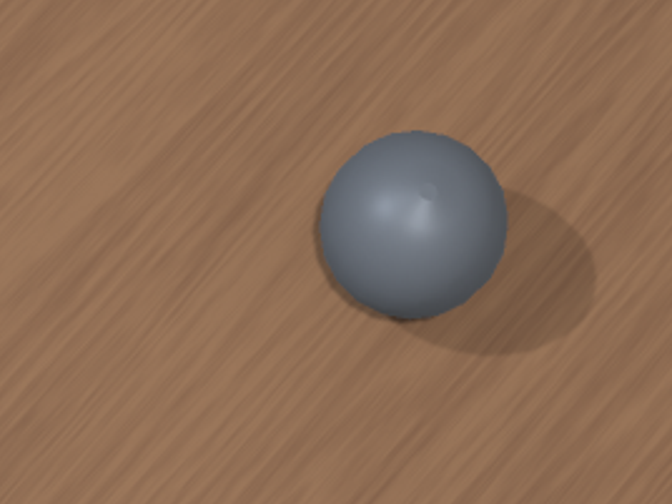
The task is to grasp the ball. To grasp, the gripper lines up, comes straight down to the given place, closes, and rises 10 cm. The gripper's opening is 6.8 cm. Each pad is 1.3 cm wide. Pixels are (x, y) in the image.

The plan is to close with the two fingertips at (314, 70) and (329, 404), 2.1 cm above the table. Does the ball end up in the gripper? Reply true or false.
false
